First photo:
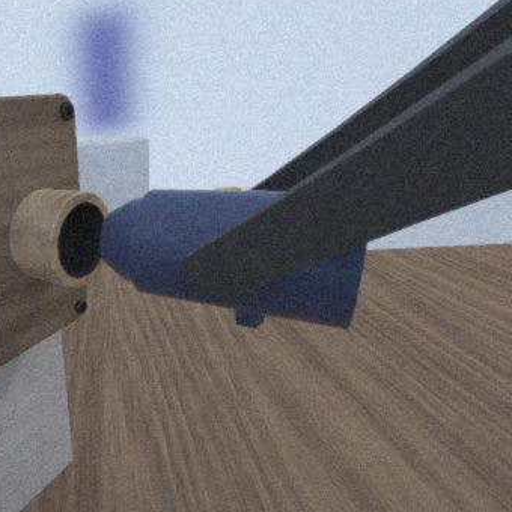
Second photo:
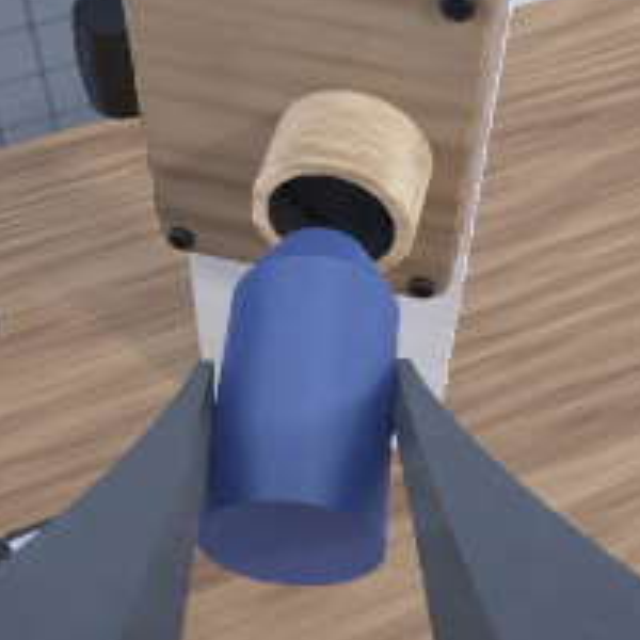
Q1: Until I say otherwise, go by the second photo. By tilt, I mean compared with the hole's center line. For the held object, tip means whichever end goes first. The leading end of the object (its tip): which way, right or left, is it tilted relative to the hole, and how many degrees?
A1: Left, 9.2°
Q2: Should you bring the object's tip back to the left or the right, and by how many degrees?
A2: The right, 9.2°
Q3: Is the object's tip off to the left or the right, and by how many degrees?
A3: The left, 9.2°
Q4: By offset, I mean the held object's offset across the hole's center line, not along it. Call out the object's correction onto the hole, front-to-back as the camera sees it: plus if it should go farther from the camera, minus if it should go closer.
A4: +2.1 mm
